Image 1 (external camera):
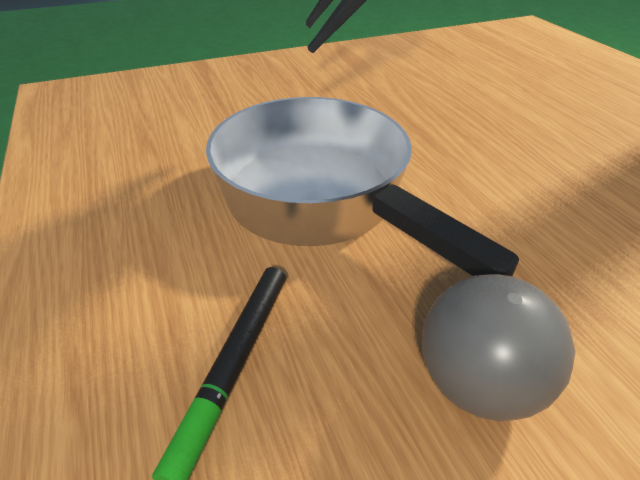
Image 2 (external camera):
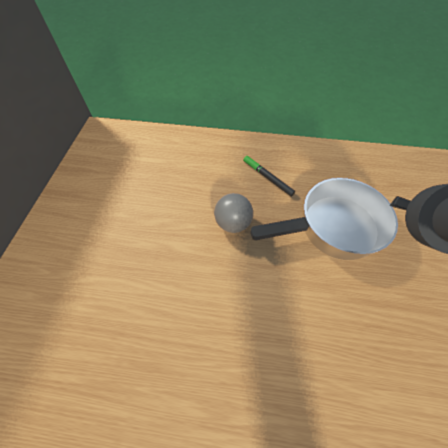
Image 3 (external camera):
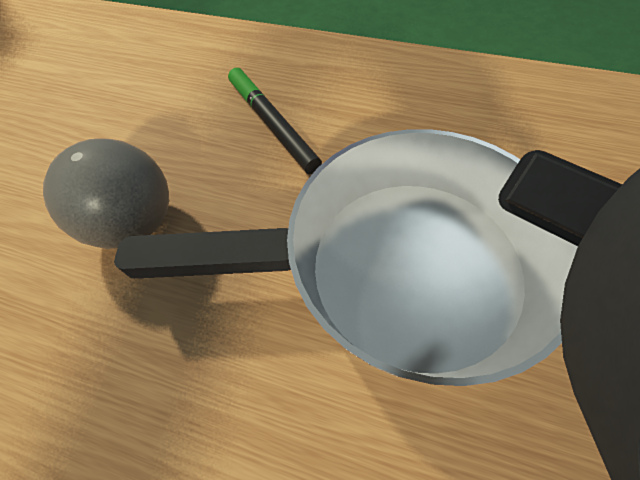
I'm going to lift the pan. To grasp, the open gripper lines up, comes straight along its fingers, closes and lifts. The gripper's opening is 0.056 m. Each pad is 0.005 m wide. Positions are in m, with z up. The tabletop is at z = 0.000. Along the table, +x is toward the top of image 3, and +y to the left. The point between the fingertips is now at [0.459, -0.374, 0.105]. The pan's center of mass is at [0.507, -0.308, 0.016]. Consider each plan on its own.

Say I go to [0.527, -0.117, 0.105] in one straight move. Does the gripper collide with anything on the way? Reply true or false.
false

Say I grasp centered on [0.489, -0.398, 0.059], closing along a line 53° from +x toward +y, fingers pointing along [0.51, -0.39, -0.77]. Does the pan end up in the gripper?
No.

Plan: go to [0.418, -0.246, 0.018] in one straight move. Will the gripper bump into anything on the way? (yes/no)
yes

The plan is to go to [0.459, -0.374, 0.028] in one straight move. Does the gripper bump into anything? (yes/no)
no

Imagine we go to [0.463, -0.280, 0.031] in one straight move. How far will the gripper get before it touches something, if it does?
About 0.106 m
